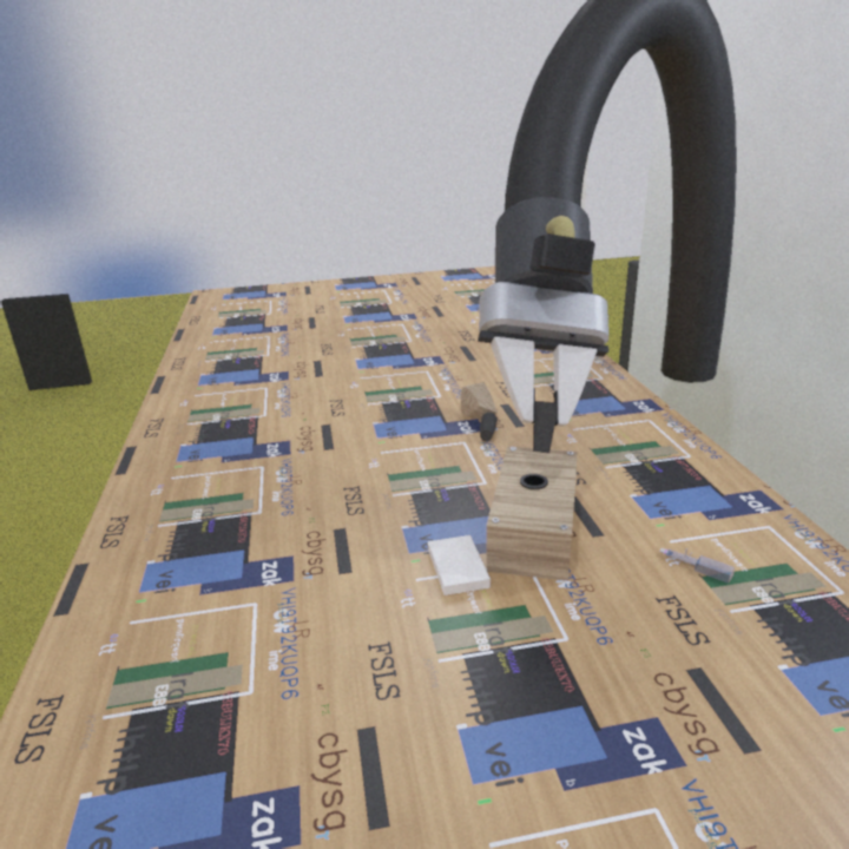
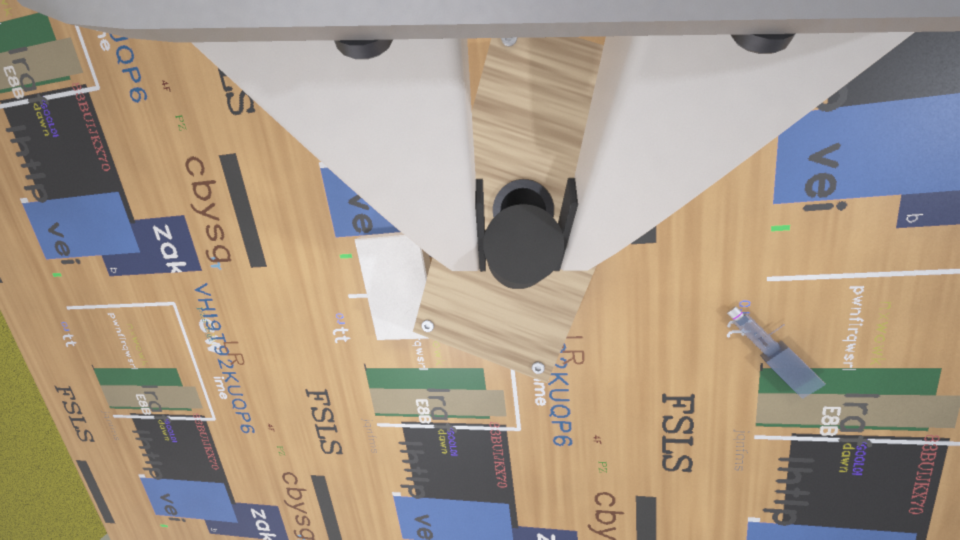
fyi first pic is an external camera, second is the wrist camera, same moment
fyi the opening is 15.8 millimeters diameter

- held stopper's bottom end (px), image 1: (541, 452)
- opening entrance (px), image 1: (534, 480)
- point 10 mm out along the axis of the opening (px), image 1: (534, 468)
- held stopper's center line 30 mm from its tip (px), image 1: (545, 410)
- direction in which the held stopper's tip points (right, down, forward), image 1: [-0.10, 0.99, 0.01]
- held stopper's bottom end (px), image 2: (515, 267)
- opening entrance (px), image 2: (522, 211)
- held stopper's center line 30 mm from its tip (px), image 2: (521, 249)
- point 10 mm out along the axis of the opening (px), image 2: (519, 216)
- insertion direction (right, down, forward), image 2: [0.20, -0.31, 0.93]
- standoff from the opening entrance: 29.9 mm
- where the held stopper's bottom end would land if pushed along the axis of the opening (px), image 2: (527, 242)
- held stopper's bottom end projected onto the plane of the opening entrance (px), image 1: (539, 487)
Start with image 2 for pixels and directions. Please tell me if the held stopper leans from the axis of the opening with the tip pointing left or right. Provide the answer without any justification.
left
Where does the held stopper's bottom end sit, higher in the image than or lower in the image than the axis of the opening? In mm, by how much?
lower, 11.0 mm
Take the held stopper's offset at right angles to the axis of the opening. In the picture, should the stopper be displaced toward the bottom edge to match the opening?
No
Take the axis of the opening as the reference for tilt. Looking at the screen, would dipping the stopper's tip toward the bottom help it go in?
No
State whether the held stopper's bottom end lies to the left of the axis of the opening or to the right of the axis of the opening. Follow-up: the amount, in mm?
right, 1.9 mm
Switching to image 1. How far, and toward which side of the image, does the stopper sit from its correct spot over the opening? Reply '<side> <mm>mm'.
right 4.4mm
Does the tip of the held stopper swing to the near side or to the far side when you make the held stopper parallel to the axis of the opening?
far side
